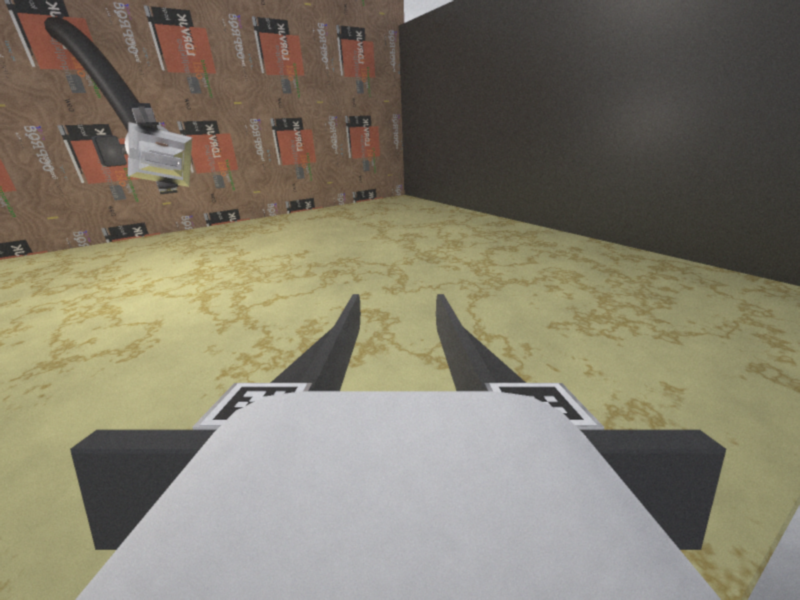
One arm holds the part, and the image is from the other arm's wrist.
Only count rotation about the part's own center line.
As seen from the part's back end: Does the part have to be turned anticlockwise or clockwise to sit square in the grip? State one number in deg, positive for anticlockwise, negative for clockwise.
-17.9

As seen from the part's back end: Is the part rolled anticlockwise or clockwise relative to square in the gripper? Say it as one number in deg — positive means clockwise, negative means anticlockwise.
-17.9

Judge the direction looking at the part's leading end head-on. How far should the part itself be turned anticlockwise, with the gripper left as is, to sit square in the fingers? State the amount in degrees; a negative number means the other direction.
17.9

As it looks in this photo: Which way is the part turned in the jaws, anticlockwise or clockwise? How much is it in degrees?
17.9 degrees clockwise
